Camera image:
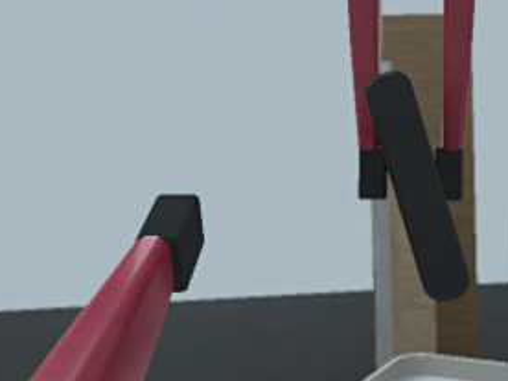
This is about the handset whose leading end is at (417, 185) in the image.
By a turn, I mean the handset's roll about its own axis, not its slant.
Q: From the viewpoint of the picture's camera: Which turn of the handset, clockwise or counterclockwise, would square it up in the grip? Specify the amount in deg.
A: clockwise, 17 degrees

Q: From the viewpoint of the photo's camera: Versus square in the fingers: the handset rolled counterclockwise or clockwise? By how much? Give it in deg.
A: counterclockwise, 17 degrees

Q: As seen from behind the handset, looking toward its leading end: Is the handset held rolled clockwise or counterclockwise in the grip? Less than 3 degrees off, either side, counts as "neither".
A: clockwise
